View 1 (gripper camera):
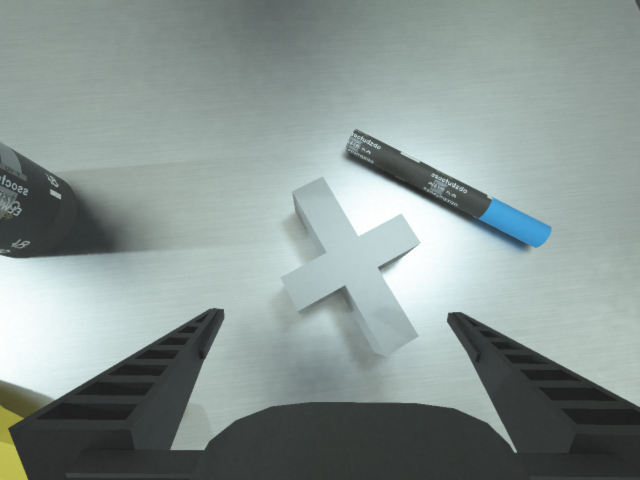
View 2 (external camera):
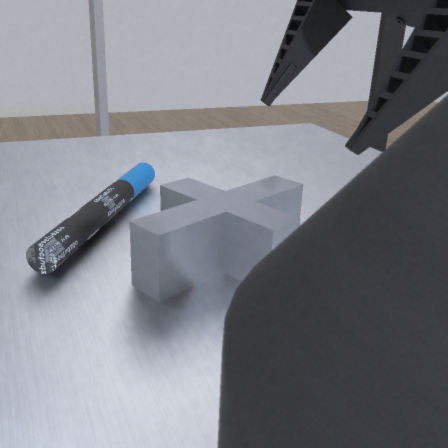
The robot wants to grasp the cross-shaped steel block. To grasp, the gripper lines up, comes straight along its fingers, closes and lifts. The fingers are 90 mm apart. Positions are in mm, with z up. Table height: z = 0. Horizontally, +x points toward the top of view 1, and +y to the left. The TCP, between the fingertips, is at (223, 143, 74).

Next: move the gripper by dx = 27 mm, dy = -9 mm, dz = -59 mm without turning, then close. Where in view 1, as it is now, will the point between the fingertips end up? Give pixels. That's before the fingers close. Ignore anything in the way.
(344, 273)

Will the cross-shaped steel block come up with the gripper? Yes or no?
Yes

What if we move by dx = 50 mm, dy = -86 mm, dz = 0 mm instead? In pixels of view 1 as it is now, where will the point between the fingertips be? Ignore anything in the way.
(527, 200)

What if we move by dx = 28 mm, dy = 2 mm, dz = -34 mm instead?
(328, 262)
